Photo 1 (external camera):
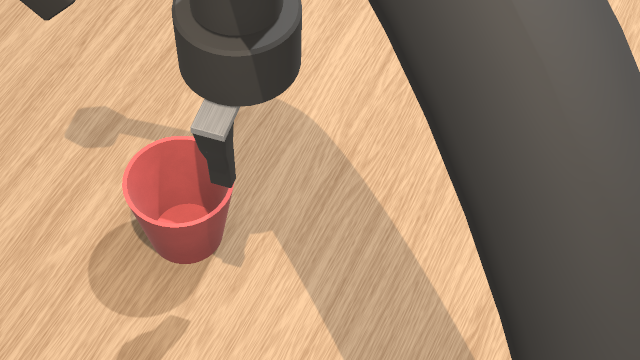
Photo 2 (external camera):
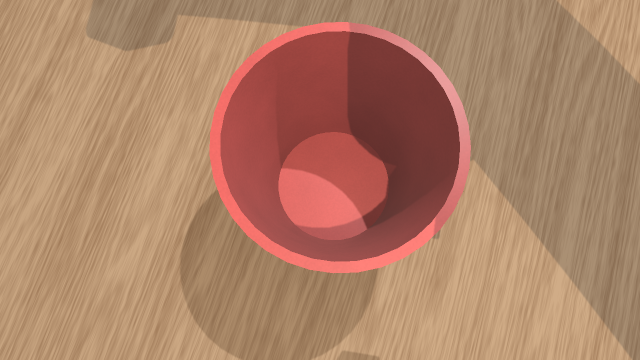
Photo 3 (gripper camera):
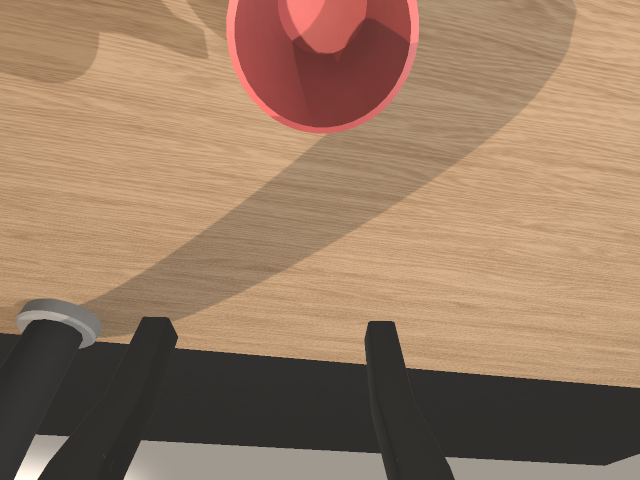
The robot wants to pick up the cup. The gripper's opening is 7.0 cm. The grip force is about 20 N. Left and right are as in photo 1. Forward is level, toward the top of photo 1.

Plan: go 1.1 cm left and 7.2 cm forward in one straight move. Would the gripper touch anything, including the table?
No.
